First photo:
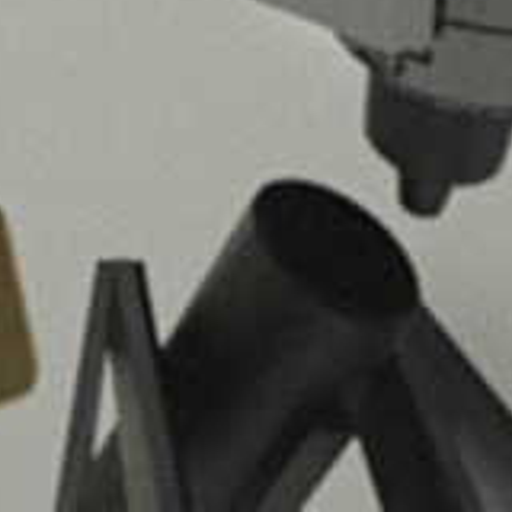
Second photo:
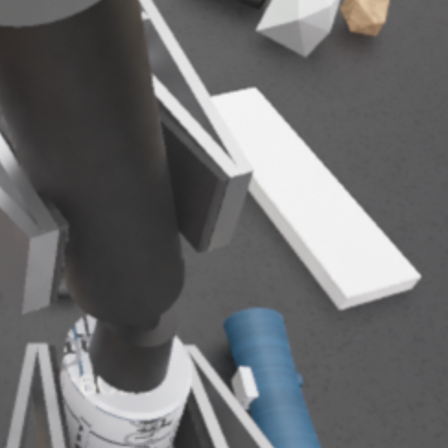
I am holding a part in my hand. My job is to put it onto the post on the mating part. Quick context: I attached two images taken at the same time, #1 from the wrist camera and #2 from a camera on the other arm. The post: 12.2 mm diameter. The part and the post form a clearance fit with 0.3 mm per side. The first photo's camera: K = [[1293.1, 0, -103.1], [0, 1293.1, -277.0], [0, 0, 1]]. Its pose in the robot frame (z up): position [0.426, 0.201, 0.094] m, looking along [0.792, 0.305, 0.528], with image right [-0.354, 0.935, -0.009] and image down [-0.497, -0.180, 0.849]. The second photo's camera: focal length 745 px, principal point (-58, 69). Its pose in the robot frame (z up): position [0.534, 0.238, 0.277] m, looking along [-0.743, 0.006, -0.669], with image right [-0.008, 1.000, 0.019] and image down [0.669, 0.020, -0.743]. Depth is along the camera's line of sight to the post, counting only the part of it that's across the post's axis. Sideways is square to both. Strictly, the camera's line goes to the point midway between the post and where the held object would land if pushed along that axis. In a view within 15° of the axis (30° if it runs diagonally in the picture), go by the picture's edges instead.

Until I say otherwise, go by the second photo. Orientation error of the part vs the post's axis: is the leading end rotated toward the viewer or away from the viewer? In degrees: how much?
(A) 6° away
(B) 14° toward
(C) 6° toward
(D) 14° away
D
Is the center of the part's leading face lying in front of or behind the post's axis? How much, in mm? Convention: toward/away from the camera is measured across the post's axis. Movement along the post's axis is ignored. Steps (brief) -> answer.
The second photo: leading end at (123, 271), post at (146, 281)
The first photo: leading end at (337, 245), post at (420, 203)
Let g be the gap along the axis, d the offset away from the second photo's camera, and s the offset to the right in the second photo
s ≈ -3.2 mm
In the second photo it looks 0.4 mm out along the axis: 0.66 g + 0.75 d + 0.02 s = 0.4
In the first photo it looks -5.8 mm across the axis (right is positive): 0.94 d + 0.35 s = -5.8
Solving: g = 6.4 mm, d = -5.0 mm
Final answer: 5.0 mm in front
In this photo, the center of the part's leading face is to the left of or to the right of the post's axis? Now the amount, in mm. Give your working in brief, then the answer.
Leading end at (123, 271), post at (146, 281)
Gap along the axis ≈ 6.3 mm
Pushed straight on, it lands at (117, 301)
Its miss has a component of 24.4 px to the left
Scale that way ≈ 7.57 px/mm
Offset = 24.4 / 7.57 = 3.2 mm
Final answer: 3.2 mm left
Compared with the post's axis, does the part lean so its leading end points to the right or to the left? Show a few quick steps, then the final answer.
Leading end at (123, 271)
30 mm back along its center line: (83, 122)
If it were straight, that would be at (163, 87)
The difference has a component of 67.9 px to the left
At about 9.56 px/mm, that's 67.9 / 9.56 = 7.1 mm
Its back end leans asin(7.1 / 30) = 14° that way, so its leading end points to the right
Final answer: right
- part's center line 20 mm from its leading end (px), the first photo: (239, 392)
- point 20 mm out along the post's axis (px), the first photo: (387, 369)
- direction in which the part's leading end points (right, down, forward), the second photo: [0.30, 0.70, 0.65]
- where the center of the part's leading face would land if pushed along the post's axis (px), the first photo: (346, 190)
